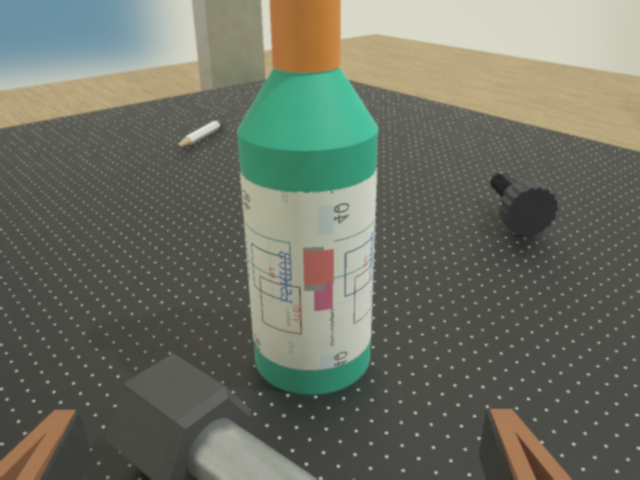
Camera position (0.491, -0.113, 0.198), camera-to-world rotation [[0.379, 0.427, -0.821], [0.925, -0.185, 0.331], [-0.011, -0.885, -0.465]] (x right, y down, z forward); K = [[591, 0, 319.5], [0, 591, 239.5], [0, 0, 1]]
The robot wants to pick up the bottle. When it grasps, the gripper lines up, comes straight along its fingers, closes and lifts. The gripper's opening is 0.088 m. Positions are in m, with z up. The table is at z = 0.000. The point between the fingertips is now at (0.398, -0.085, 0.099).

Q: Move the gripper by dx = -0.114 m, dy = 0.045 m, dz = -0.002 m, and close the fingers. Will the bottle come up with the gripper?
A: No.
